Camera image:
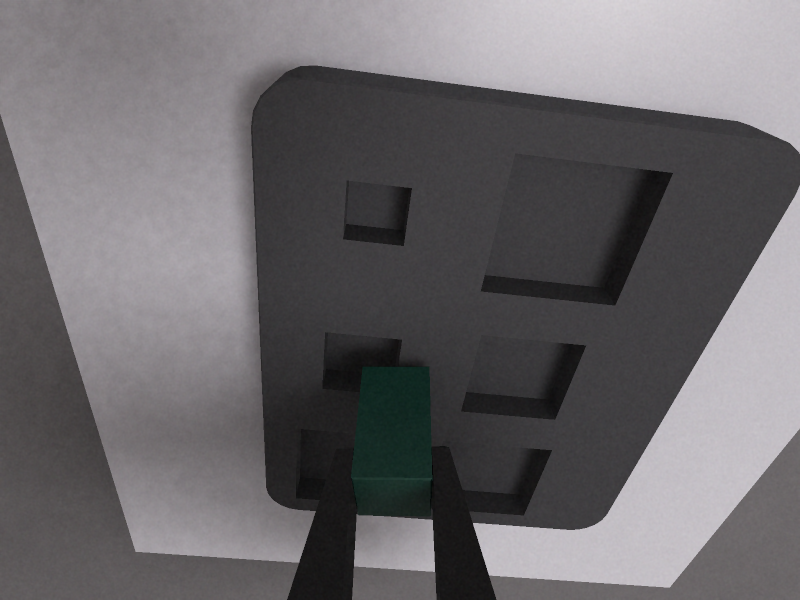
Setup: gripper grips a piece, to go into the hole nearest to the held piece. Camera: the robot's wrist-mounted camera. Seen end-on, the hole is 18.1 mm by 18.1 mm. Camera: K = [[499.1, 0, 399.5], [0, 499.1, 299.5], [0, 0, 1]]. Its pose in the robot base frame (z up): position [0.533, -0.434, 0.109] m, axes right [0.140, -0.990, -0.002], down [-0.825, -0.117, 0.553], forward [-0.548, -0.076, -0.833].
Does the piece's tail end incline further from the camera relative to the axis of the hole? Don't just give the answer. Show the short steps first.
Tip at (397, 386)
20 mm back along its center line: (394, 459)
If it were straight, that would be at (396, 451)
The difference has a component of 8.7 px further from the camera
At about 3.06 px/mm, that's 8.7 / 3.06 = 2.8 mm
Its tail end leans asin(2.8 / 20) = 8° that way, so its tip points nearer to the camera
Final answer: Yes
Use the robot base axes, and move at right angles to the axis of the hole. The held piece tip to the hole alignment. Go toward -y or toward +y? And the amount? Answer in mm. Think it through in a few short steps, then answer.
Move to the right ≈ -9.2 mm, along [0.08, -1.00, 0.00]
Move further from the camera ≈ -5.2 mm, along [-1.00, -0.08, 0.00]
y: -9.2 × -1.0 + -5.2 × -0.08 = 9.6 mm
Final answer: +y, 9.6 mm
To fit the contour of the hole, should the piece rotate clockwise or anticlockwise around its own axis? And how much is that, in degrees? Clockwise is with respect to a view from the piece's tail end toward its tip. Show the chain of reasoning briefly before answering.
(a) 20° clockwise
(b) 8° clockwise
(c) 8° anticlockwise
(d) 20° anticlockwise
Across its tip, its midline runs from (365, 386) to (429, 386)
Matched to the hole, that would run from (365, 383) to (428, 389)
So it's rolled about 8° anticlockwise
Final answer: b
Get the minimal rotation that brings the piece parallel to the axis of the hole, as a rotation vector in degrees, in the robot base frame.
[0, 8, 0]
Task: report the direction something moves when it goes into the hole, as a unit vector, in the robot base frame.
[0.00, 0.00, -1.00]
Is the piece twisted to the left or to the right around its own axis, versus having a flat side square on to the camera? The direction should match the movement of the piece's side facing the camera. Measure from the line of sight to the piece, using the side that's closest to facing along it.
Left
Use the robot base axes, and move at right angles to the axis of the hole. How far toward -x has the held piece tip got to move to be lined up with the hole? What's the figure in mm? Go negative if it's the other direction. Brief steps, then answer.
Move to the right ≈ -9.2 mm, along [0.08, -1.00, 0.00]
Move further from the camera ≈ -5.2 mm, along [-1.00, -0.08, 0.00]
x: -9.2 × 0.08 + -5.2 × -1.0 = 4.5 mm
Final answer: -4.5
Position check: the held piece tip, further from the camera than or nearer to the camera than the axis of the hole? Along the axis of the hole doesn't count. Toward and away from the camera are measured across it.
Further
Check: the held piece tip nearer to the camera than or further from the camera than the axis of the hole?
Further
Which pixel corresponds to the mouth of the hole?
(360, 365)
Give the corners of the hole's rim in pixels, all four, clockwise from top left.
(325, 332), (402, 339), (393, 395), (322, 388)
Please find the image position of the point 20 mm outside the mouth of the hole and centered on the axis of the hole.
(354, 428)
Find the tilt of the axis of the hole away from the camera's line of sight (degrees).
41°
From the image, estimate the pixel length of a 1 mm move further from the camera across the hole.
3.1
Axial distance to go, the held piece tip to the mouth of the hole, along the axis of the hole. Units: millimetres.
1.4 mm
